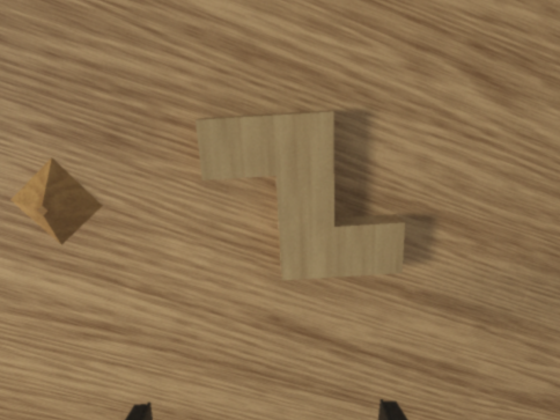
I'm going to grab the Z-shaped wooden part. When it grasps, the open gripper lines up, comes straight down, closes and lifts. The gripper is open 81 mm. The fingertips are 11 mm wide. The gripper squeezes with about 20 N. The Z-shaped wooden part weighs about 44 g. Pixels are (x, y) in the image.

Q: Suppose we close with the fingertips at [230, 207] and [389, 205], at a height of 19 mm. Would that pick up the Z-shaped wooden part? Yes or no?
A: No
